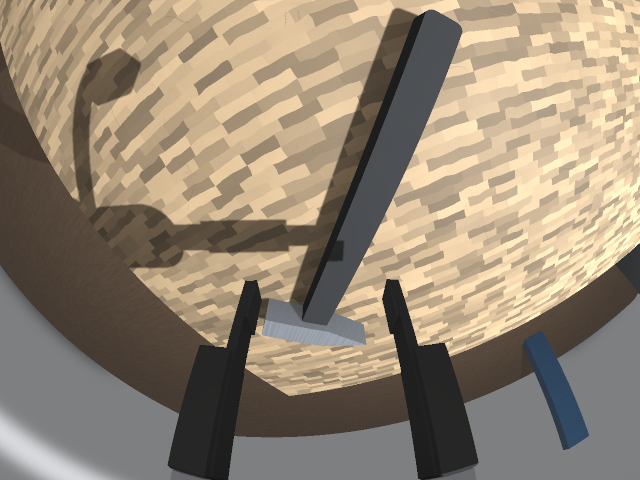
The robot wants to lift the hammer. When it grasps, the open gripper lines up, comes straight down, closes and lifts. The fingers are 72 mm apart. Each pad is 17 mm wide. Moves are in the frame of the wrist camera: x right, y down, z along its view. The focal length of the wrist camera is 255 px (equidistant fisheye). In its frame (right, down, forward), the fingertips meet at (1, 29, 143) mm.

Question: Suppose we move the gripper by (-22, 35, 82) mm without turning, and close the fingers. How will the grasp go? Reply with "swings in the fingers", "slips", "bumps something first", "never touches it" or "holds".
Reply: holds

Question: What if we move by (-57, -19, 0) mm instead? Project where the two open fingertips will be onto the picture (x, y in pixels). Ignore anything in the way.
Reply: (174, 255) and (284, 255)

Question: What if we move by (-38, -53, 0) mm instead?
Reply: (201, 200) and (319, 195)
